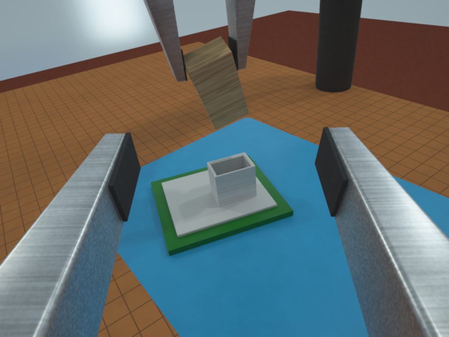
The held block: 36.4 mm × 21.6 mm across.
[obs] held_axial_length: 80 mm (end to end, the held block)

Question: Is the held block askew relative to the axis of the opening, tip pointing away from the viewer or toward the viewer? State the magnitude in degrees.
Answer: away, 28°

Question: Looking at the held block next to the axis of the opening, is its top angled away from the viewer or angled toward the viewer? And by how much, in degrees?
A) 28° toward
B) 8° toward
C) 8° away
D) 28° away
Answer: A

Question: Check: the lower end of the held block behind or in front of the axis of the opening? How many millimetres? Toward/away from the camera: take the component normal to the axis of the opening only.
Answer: behind, 8 mm

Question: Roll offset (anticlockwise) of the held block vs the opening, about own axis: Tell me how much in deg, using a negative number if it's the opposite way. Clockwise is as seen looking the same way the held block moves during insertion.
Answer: 0

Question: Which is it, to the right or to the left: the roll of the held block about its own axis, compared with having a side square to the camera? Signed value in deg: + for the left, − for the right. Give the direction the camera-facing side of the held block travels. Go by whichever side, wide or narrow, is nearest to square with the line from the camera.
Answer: -7

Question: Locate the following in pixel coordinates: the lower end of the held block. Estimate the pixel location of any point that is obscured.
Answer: [228, 114]

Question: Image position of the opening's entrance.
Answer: [230, 164]

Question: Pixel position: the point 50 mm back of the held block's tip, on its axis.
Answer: [215, 80]

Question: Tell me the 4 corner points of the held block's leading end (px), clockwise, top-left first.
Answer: [208, 115], [239, 99], [248, 113], [216, 129]

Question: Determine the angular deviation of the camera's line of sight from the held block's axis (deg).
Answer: 38°

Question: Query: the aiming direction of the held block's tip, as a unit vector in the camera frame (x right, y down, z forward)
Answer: [0.23, 0.44, 0.87]

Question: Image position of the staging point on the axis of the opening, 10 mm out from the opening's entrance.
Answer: [229, 156]

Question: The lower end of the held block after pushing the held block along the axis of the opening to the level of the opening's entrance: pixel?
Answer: [232, 159]

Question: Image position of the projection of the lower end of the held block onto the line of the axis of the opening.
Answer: [225, 118]
